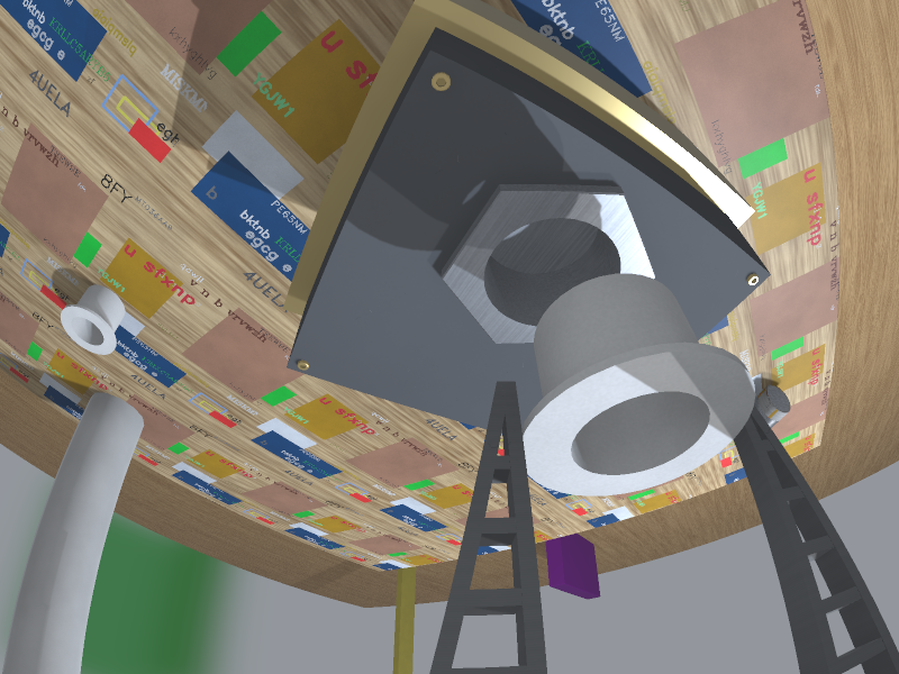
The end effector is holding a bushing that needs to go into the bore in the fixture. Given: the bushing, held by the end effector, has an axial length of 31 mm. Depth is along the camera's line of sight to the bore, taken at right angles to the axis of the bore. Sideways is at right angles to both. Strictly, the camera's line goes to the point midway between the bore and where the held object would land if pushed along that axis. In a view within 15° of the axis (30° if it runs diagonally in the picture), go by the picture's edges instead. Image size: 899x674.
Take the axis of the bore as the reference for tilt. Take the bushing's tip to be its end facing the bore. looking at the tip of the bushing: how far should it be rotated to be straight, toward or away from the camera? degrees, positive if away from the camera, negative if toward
-2°
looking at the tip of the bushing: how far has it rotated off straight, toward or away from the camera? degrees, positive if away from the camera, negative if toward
+2°
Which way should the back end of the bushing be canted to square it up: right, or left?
It should be canted left.
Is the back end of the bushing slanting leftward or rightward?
It slants rightward.
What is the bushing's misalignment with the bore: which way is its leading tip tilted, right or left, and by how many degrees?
Left, 2 degrees
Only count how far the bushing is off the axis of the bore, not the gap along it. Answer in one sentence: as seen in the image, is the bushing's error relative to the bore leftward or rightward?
Its error is rightward.
